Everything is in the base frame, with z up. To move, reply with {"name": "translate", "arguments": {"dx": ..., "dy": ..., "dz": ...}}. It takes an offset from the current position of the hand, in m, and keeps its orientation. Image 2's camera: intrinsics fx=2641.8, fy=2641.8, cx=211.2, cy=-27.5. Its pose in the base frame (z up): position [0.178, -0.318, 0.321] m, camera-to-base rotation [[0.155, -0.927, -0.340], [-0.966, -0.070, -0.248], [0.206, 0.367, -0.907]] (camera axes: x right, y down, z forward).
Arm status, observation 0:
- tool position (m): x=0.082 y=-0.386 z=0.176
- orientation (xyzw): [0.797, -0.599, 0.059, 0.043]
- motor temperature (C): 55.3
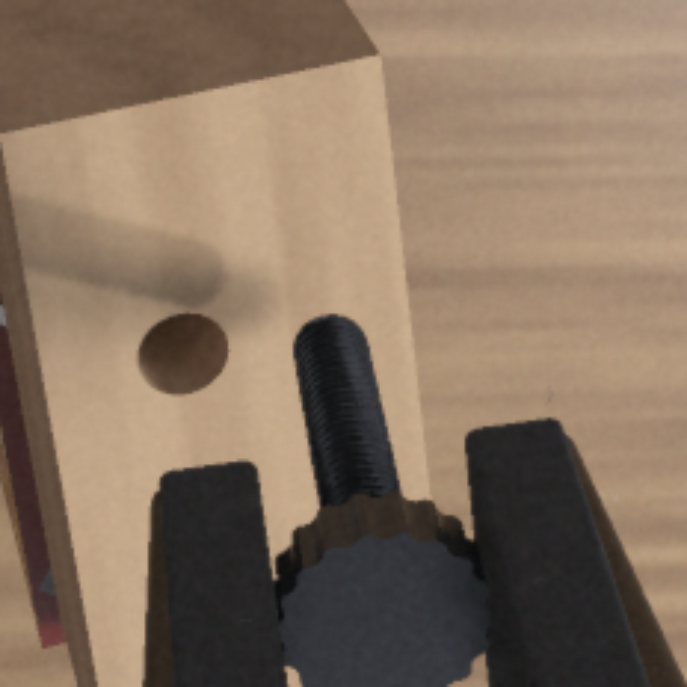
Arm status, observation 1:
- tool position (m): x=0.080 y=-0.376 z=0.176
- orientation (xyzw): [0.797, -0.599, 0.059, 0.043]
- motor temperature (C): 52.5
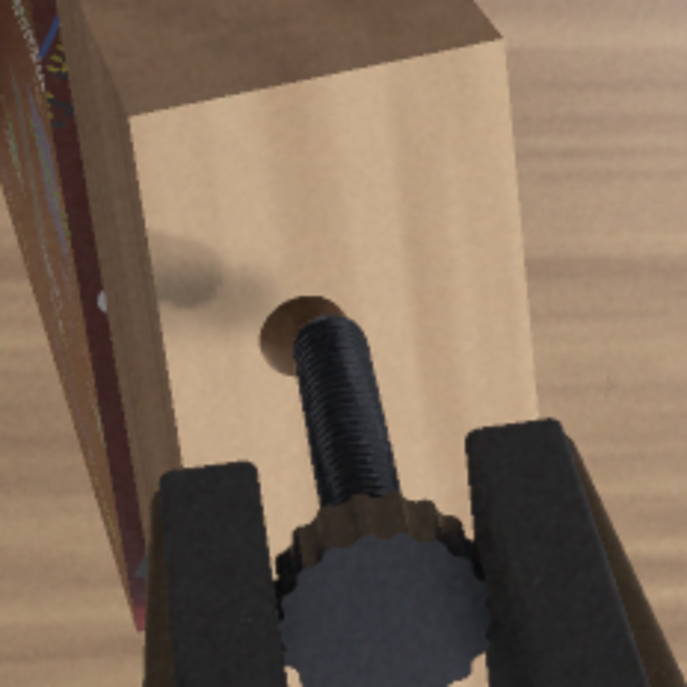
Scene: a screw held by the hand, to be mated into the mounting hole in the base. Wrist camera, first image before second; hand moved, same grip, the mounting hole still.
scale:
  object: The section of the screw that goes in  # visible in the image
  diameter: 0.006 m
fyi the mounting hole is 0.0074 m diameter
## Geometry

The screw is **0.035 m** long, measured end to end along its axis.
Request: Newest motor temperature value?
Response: 52.5 C
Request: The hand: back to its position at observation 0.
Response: {"name": "translate", "arguments": {"dx": 0.002, "dy": -0.010, "dz": 0.000}}
